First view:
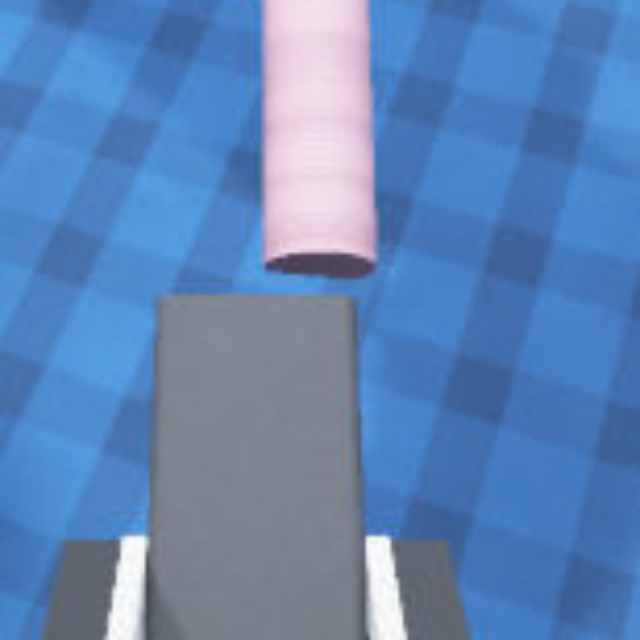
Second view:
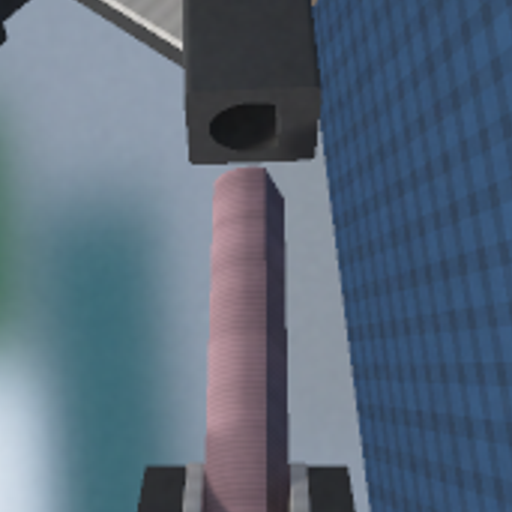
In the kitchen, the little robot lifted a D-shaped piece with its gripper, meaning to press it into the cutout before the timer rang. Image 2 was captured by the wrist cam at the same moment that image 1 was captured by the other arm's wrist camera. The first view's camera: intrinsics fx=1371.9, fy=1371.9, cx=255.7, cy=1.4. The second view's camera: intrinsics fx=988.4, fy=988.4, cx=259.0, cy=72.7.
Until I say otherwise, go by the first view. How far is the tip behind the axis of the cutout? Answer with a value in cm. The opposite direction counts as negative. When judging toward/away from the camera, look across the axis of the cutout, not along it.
0.00

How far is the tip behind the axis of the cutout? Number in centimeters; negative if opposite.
0.00

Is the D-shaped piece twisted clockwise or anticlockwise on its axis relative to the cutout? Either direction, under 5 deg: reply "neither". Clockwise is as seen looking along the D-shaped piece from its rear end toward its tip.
Anticlockwise

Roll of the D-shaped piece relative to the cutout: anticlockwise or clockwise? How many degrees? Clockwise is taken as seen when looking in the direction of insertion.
18.4 deg anticlockwise

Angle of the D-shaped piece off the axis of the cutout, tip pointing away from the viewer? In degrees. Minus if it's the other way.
3.3

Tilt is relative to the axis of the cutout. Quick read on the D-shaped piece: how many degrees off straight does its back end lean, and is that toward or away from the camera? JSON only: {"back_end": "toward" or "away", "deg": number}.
{"back_end": "toward", "deg": 3.3}
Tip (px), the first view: (320, 267)
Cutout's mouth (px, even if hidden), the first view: (256, 325)
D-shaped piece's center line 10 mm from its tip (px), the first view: (318, 124)
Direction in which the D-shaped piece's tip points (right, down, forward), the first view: [-0.01, 0.89, -0.45]
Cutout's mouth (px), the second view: (252, 128)
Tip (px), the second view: (253, 187)
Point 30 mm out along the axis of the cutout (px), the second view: (274, 467)
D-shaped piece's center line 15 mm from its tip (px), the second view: (252, 343)
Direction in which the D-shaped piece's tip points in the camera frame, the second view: [0.00, -0.80, 0.59]
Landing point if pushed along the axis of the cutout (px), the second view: (251, 152)
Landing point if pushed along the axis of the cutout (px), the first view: (321, 324)

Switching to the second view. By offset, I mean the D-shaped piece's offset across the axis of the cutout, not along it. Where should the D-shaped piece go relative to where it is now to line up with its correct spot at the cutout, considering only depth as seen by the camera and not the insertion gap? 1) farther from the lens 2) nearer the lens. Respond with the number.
2
